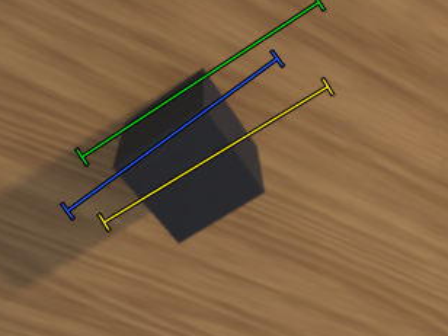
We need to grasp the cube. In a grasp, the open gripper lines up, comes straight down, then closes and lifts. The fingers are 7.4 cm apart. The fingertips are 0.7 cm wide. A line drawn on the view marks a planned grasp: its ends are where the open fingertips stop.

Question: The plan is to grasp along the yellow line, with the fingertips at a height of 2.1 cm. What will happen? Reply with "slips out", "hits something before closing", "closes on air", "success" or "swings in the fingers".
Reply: success
